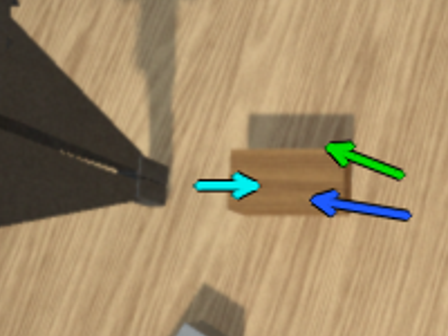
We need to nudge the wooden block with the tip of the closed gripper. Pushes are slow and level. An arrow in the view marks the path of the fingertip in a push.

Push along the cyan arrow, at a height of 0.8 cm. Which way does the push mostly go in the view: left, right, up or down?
right

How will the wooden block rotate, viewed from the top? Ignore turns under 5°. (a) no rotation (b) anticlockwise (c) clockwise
a
